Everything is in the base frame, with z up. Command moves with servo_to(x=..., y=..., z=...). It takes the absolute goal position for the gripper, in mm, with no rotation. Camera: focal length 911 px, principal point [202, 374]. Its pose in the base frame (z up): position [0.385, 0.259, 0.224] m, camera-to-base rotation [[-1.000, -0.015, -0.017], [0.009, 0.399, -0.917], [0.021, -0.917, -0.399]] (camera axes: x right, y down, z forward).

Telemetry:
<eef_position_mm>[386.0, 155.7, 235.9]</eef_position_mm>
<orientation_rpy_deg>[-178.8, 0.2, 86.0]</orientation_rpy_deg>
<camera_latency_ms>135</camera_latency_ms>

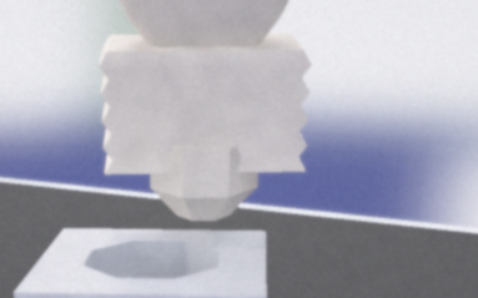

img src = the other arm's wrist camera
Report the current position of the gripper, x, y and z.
[386.0, 155.7, 235.9]
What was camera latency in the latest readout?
135 ms
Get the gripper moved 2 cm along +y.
servo_to(x=386.0, y=175.7, z=235.9)
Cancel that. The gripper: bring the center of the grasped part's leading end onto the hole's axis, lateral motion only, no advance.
servo_to(x=391.6, y=168.7, z=235.7)
